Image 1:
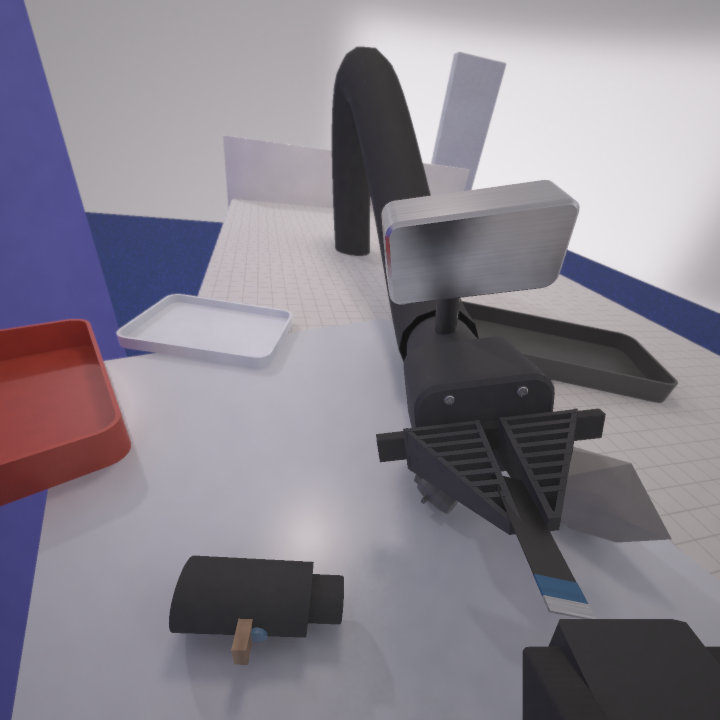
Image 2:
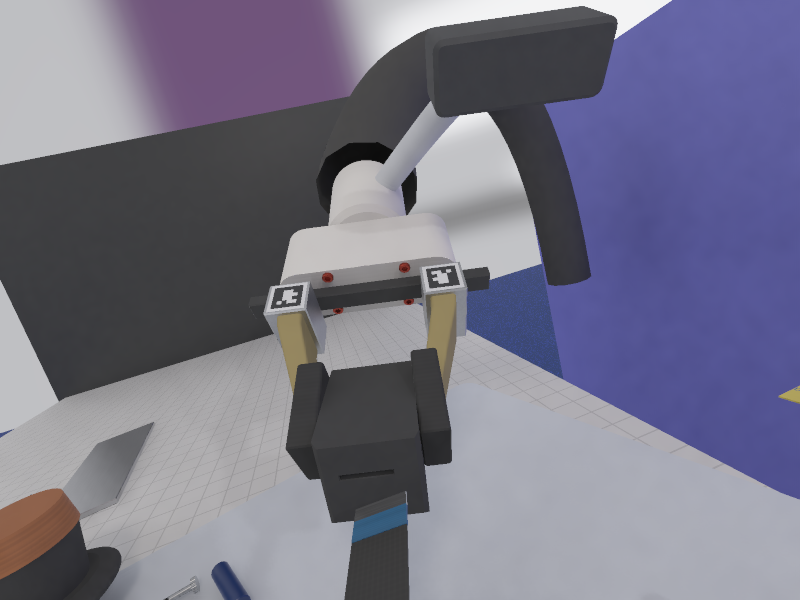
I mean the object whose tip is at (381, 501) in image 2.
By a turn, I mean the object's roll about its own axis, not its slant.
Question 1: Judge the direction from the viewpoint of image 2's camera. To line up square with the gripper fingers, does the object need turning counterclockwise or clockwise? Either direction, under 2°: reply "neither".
Clockwise

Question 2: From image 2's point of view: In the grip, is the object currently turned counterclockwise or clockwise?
Counterclockwise
